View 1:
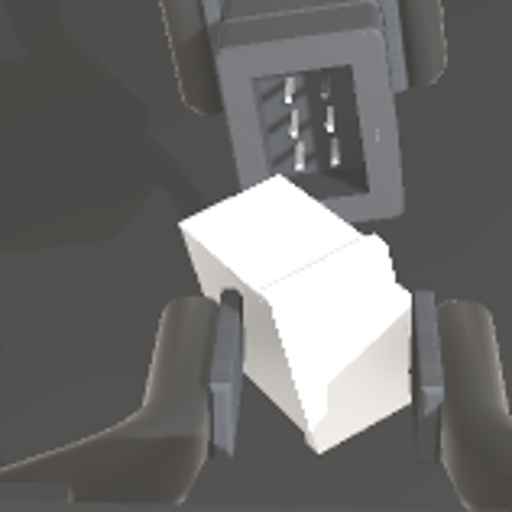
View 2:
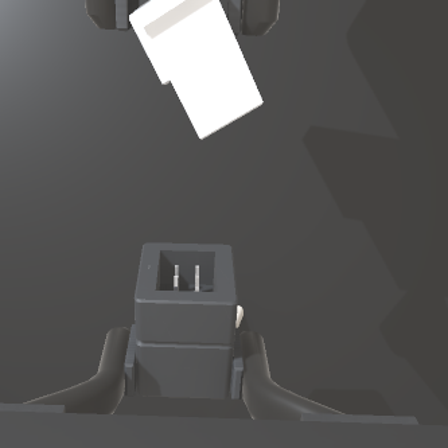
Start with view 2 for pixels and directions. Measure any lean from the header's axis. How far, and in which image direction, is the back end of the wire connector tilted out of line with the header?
30° to the left
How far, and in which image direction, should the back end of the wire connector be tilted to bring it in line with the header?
30° to the right
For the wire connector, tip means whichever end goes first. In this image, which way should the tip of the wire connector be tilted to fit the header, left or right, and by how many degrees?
Left, 30 degrees
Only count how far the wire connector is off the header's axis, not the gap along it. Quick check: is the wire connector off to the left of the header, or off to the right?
It's off to the right.
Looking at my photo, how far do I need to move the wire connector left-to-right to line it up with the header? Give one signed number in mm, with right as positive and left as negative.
-5.6 mm
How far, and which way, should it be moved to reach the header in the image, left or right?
5.6 mm left
